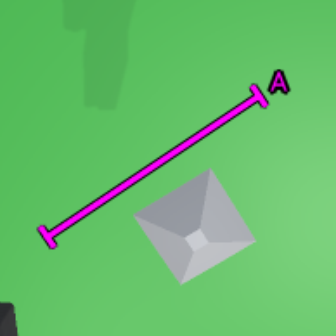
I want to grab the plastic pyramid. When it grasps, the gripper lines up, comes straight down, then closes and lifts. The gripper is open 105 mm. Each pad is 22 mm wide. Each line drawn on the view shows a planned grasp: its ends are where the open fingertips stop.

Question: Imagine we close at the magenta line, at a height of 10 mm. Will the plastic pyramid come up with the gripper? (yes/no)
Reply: no
